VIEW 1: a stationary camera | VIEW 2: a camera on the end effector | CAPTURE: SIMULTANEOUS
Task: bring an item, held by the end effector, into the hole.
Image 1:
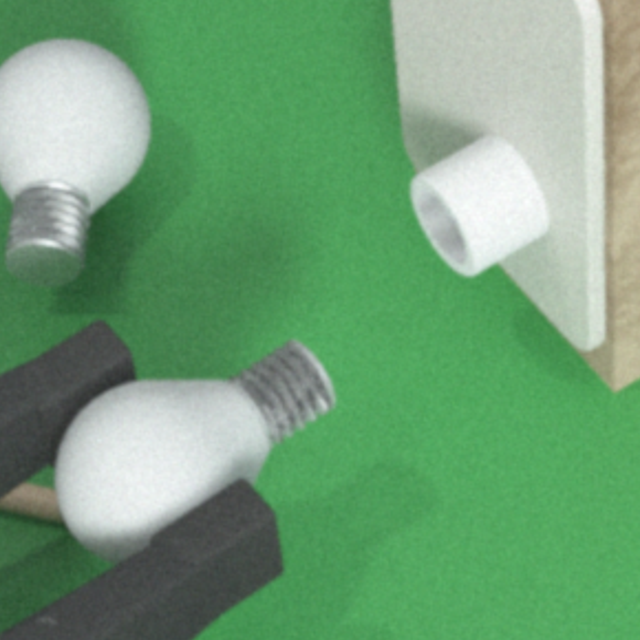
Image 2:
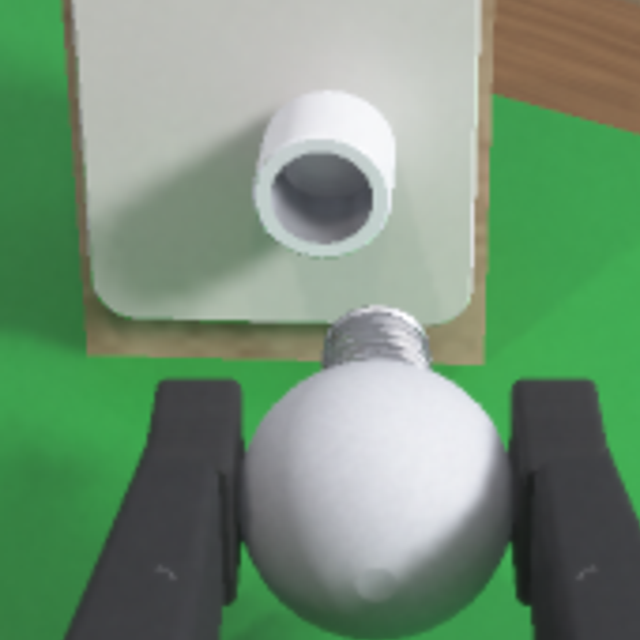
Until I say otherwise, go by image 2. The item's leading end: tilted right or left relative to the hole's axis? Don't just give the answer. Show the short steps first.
Leading end at (376, 350)
30 mm back along its center line: (376, 514)
If it were straight, that would be at (362, 514)
The difference has a component of 14.3 px right
At about 10.57 px/mm, that's 14.3 / 10.57 = 1.4 mm
Its rear end leans asin(1.4 / 30) = 3° that way, so its leading end points left
Answer: left
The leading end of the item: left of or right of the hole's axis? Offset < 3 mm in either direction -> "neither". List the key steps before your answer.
Leading end at (376, 350), hole at (321, 198)
Gap along the axis ≈ 27.9 mm
Pushed straight in, it lands at (387, 230)
Its miss has a component of 68.6 px right
Scale that way ≈ 8.32 px/mm
Offset = 68.6 / 8.32 = 8.2 mm
Answer: right
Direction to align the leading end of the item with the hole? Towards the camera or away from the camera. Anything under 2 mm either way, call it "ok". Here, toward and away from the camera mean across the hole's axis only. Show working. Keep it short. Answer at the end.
Image 2: leading end at (376, 350), hole at (321, 198)
Image 1: leading end at (313, 373), hole at (442, 227)
Let g be the gap along the axis, d the offset away from image 2's camera, and s the offset to the right in image 2
s ≈ 8.2 mm
In image 2 it looks 15.3 mm out along the axis: 0.46 g + 0.89 d - 0.03 s = 15.3
In image 1 it looks 26.2 mm out along the axis: 0.95 g + 0.28 d - 0.14 s = 26.2
Solving: g = 27.9 mm, d = 3.1 mm
Answer: towards
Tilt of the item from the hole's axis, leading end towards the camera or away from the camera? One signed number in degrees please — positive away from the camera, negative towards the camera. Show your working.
Leading end at (376, 350)
30 mm back along its center line: (376, 514)
If it were straight, that would be at (362, 514)
The difference has a component of 1.5 px towards the camera
At about 8.68 px/mm, that's 1.5 / 8.68 = 0.2 mm
Its rear end leans asin(0.2 / 30) = 0° that way
Answer: 0
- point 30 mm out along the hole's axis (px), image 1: (268, 327)
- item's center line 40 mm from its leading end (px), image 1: (76, 525)
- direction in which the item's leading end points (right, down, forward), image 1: [0.77, -0.50, 0.40]
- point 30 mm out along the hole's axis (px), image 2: (302, 325)
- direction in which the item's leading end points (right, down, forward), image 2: [0.00, -0.45, 0.90]
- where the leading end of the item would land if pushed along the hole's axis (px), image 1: (474, 278)
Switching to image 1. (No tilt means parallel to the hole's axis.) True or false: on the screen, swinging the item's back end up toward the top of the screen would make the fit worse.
False
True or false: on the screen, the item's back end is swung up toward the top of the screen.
False
